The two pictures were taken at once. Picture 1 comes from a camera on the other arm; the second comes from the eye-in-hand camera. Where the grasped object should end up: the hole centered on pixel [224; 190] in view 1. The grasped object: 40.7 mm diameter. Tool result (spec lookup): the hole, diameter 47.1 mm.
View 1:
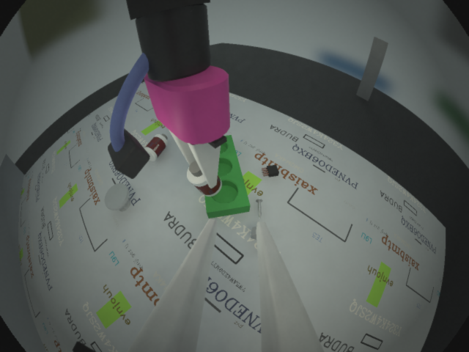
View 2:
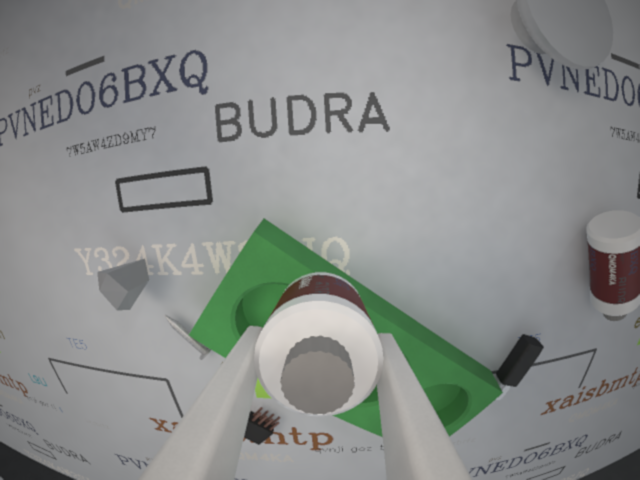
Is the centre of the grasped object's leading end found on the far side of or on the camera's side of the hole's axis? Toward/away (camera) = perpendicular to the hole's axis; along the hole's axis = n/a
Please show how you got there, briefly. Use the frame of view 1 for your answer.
View 1: leading end at [211, 185], hole at [224, 190]
View 2: leading end at [320, 314], hole at [278, 326]
Let g be the gap along the axis, d the offset away from view 1's camera, and s the offset to the right in view 1
s ≈ -22.0 mm
In view 1 it looks 11.1 mm out along the axis: 0.53 g + 0.84 d + 0.06 s = 11.1
In view 2 it looks 17.6 mm across the axis (right is positive): 0.94 d - 0.33 s = 17.6
Solving: g = 6.0 mm, d = 11.0 mm
So: far side

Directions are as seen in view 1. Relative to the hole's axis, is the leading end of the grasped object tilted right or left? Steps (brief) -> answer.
Leading end at [211, 185]
50 mm back along its center line: [200, 172]
If it were straight, that would be at [206, 167]
The difference has a component of 7.3 px left
At about 0.66 px/mm, that's 7.3 / 0.66 = 11.1 mm
Its tail end leans asin(11.1 / 50) = 13° that way, so its leading end points right
So: right

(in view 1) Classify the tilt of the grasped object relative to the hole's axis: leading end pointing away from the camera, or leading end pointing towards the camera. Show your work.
Leading end at [211, 185]
50 mm back along its center line: [200, 172]
If it were straight, that would be at [206, 167]
The difference has a component of 3.3 px towards the camera
At about 0.51 px/mm, that's 3.3 / 0.51 = 6.5 mm
Its tail end leans asin(6.5 / 50) = 7° that way, so its leading end points away from the camera
So: away

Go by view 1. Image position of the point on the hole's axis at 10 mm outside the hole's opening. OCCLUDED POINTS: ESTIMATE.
[224, 187]

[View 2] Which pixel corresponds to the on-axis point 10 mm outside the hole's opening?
[275, 338]

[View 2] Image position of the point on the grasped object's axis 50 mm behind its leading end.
[318, 356]

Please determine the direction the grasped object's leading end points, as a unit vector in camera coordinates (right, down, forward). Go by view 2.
[0.03, -0.07, 1.00]

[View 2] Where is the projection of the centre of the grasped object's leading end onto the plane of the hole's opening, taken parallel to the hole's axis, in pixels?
[320, 307]

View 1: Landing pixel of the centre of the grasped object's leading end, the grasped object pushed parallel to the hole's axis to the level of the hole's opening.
[211, 187]

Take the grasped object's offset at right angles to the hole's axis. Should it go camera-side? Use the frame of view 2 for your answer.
No.

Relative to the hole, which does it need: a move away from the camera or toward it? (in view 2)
away
